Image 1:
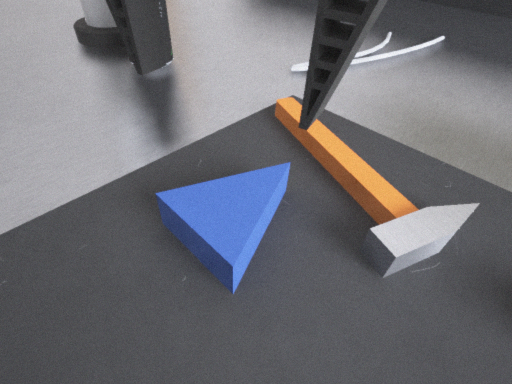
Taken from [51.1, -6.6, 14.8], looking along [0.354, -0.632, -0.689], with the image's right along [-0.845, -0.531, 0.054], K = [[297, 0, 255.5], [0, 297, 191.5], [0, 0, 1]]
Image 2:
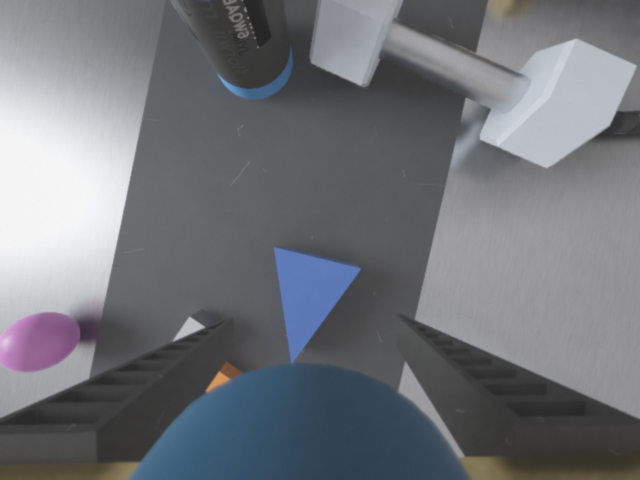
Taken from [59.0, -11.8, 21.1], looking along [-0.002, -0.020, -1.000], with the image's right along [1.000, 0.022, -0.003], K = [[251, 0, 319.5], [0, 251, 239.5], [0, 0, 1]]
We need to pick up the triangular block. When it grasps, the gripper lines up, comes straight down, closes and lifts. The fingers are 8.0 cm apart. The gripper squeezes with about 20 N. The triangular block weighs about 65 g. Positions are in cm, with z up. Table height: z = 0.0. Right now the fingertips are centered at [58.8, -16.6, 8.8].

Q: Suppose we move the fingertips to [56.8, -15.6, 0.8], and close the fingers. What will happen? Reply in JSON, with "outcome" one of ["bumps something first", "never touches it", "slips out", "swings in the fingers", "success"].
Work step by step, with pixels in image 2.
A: Open fingertips: [244, 282] and [342, 280]
Their height above the table: 0.8 cm
Way in: a finger hits the triangular block at [349, 284].
Answer: {"outcome": "bumps something first"}

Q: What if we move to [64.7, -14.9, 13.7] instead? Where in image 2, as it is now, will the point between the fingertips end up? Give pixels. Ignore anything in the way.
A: [511, 342]

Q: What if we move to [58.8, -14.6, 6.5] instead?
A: [316, 281]
